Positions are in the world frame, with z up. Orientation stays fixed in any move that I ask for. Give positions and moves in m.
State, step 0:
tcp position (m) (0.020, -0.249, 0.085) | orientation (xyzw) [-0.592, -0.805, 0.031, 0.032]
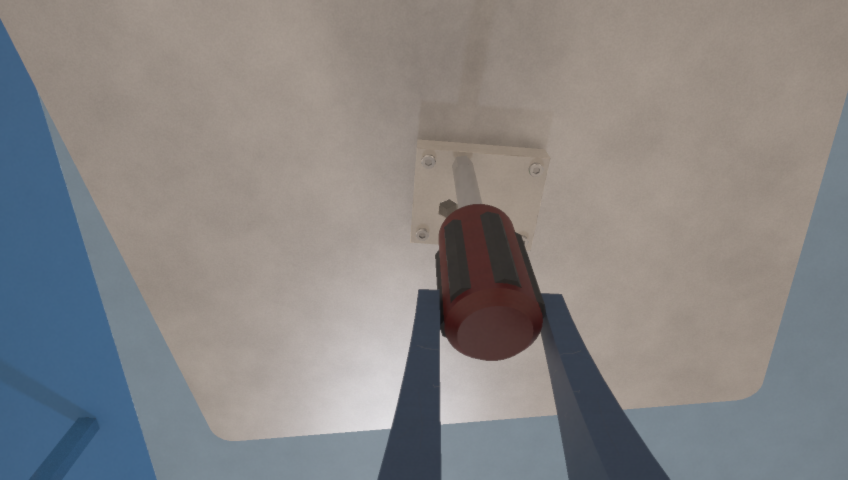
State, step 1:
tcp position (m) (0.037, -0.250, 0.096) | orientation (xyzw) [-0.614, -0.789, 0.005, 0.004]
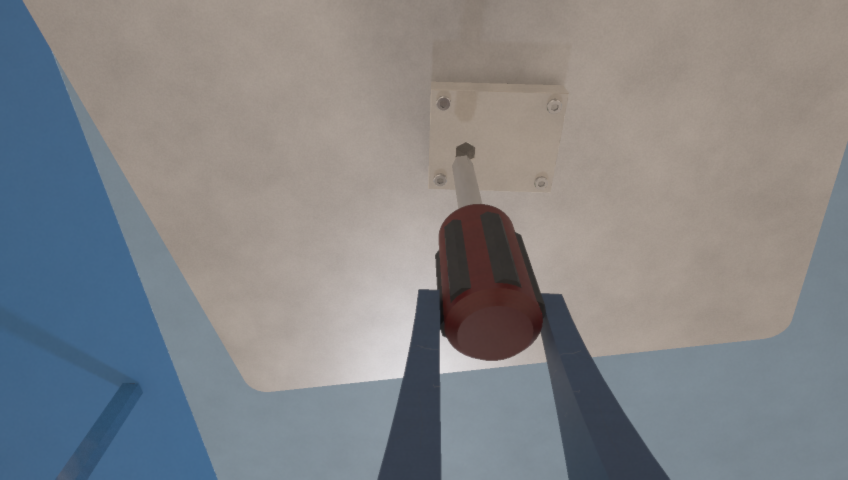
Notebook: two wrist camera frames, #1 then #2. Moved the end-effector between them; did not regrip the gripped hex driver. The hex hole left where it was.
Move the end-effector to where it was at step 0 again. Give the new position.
(0.020, -0.249, 0.085)
